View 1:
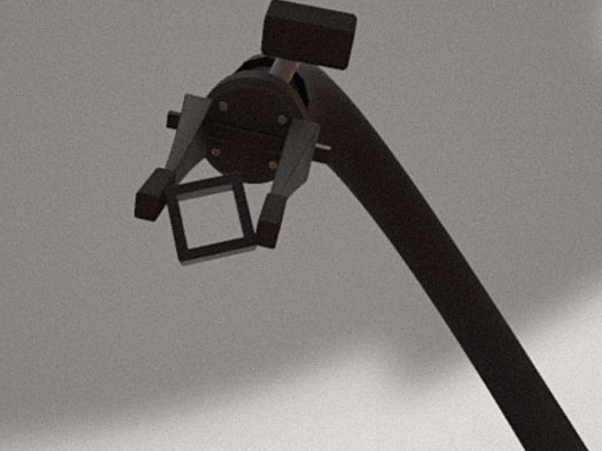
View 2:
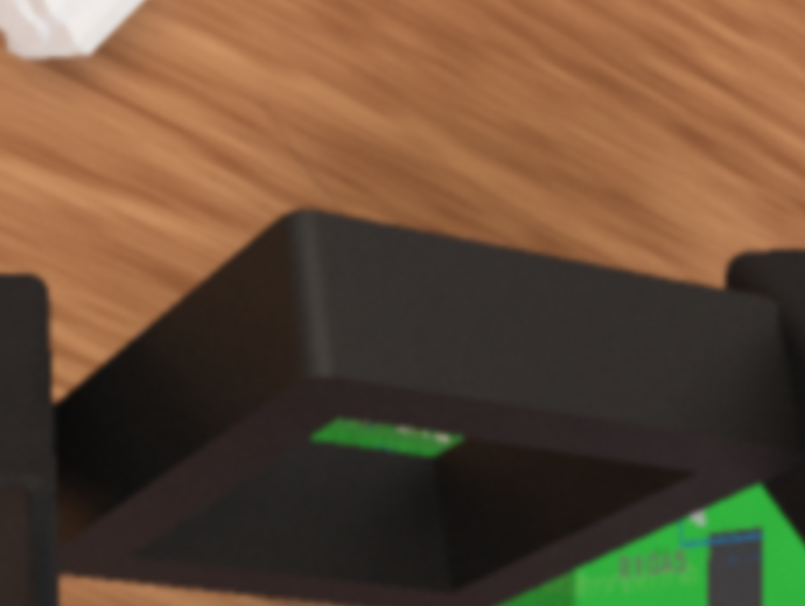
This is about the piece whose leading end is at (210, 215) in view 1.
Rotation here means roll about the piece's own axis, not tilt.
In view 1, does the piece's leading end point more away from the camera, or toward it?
Toward
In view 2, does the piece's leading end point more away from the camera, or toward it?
Away
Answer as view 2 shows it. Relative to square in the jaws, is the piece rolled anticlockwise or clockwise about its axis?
Clockwise
